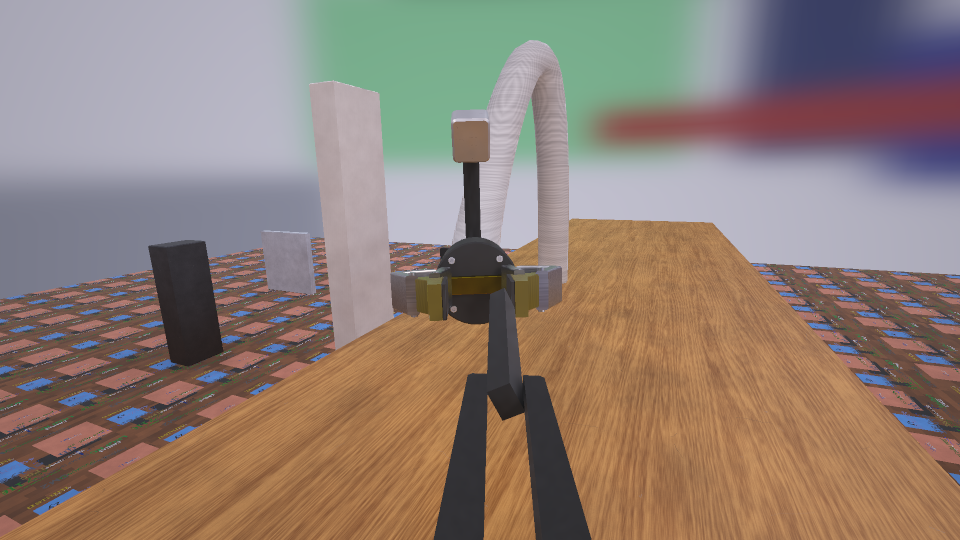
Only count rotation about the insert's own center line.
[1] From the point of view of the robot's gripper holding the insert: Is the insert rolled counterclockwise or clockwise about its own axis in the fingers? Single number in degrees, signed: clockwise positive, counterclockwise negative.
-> -28
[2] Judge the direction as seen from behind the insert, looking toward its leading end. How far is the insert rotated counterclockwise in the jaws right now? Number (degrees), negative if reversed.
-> 28
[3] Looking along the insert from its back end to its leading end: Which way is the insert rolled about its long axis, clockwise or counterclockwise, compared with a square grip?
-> counterclockwise
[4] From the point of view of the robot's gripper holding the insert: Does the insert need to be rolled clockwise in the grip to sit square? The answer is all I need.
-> yes
